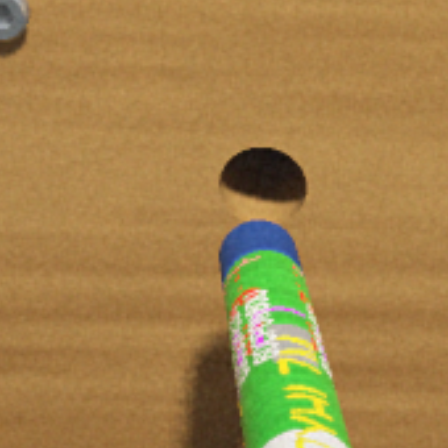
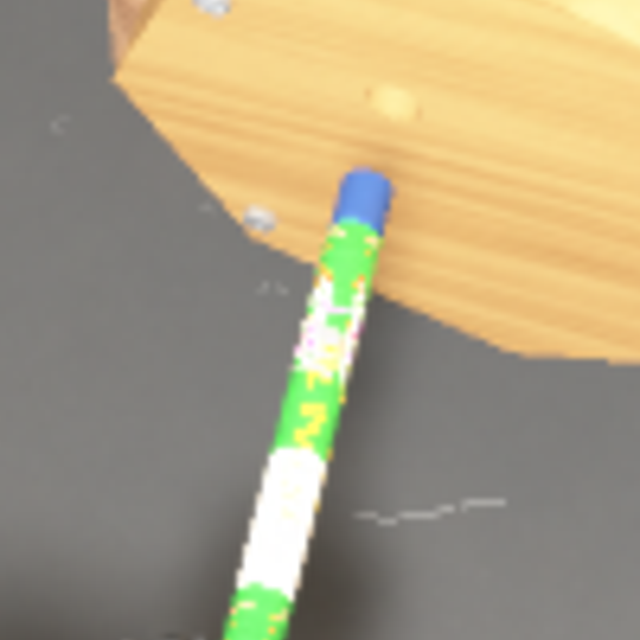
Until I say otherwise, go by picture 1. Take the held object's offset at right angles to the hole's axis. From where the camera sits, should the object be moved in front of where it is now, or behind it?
in front

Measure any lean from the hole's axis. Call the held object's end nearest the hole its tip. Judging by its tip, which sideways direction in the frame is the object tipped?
Left

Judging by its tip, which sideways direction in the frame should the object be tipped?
Right

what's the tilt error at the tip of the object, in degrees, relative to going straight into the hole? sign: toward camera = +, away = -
-11°

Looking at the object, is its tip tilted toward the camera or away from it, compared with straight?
away

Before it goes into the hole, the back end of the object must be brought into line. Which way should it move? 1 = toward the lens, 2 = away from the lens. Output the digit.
2
